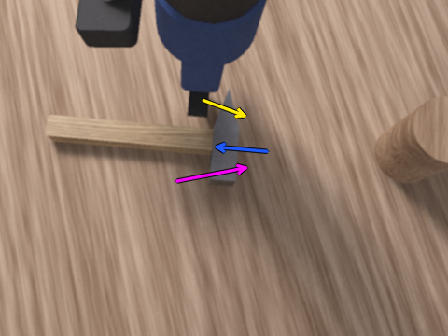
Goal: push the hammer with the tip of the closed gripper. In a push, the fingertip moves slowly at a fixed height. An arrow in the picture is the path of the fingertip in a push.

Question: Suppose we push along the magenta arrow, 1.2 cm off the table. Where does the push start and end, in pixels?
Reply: From [177, 181] to [245, 167]

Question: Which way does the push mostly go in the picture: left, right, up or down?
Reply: right

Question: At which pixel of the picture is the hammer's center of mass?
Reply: [214, 144]

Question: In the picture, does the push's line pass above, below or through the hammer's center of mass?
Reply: Below it

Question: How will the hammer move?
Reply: It slides, and turns counterclockwise by about 45° (seen from above).
